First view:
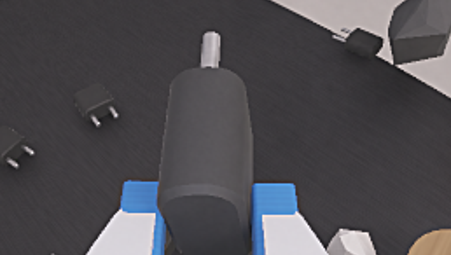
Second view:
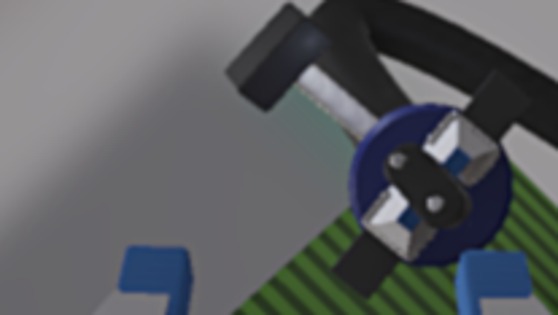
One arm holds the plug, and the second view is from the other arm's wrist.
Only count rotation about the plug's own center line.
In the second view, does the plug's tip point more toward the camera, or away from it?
Toward
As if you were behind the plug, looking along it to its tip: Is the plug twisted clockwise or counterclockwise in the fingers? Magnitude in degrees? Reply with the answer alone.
Counterclockwise, 9°
